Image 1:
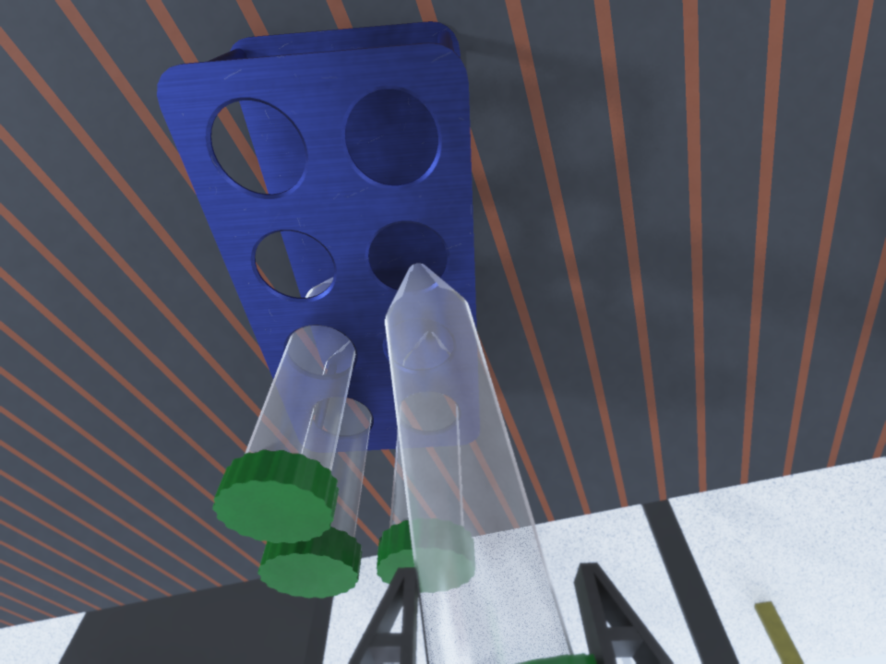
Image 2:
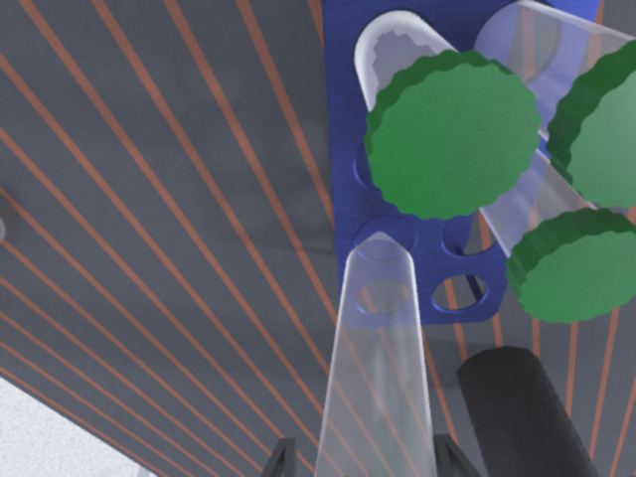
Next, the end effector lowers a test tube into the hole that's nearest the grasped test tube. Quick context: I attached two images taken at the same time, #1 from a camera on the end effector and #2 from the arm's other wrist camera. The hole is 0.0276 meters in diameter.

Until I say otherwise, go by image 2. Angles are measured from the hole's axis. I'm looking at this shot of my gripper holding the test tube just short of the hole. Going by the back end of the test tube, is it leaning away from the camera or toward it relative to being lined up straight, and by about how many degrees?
Toward the camera, 11°
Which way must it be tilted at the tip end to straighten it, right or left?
left
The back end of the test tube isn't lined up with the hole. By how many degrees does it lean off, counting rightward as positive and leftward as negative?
-6°
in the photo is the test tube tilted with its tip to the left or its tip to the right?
right
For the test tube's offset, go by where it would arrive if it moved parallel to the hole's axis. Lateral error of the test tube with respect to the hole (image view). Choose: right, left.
Left
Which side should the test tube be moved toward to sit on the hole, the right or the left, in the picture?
right
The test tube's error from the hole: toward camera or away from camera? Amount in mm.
Toward camera, 4.0 mm.
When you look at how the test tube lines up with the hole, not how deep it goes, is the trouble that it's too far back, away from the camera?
No
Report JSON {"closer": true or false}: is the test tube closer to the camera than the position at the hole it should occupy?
{"closer": true}
